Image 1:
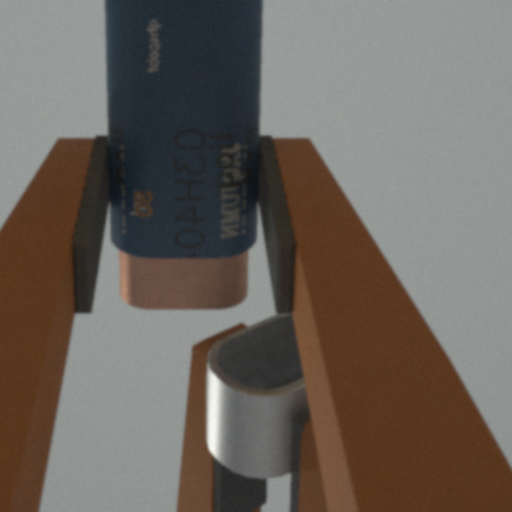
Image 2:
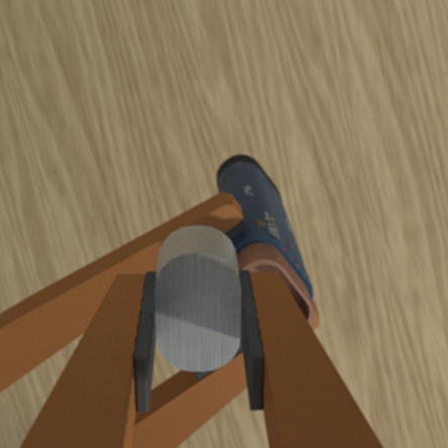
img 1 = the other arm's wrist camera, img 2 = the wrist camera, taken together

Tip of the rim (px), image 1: [183, 289]
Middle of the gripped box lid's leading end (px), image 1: [284, 349]
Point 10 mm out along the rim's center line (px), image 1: [183, 339]
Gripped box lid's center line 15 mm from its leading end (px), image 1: [281, 425]
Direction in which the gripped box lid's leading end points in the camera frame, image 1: [0.00, -0.96, -0.29]
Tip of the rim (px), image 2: [274, 300]
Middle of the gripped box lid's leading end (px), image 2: [197, 281]
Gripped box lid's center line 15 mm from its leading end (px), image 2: [198, 312]
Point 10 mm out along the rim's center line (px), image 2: [279, 321]
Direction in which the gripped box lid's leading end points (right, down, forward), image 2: [0.00, -0.29, 0.96]
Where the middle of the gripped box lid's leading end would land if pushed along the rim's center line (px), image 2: [197, 271]
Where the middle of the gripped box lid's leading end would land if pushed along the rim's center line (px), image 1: [285, 322]

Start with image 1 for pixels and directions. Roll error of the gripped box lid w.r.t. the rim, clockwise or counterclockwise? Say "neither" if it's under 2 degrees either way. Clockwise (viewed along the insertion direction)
Clockwise

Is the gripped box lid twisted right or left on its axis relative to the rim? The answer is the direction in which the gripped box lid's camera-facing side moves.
Right

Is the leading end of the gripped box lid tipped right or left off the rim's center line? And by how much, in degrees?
0.0 degrees

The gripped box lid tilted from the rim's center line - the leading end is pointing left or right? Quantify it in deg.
0.0 degrees

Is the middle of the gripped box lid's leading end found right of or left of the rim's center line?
Right

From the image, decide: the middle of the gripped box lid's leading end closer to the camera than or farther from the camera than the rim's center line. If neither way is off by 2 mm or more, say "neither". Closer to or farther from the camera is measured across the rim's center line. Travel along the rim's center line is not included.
Closer

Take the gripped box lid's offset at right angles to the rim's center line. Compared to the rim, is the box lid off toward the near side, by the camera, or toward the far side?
Toward the near side, 9.1 mm.

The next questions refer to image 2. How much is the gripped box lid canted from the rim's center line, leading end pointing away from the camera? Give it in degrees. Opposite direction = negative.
0.0
